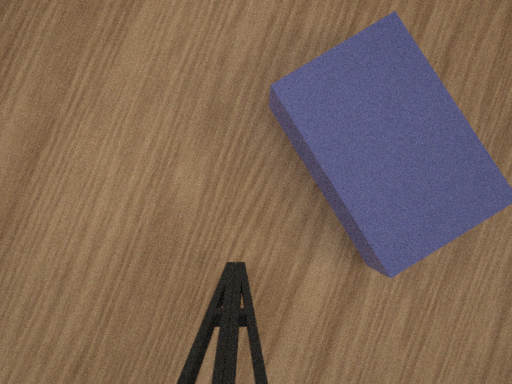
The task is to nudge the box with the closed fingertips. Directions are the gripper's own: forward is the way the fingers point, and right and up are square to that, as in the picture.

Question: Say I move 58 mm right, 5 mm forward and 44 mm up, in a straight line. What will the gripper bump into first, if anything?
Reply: The box
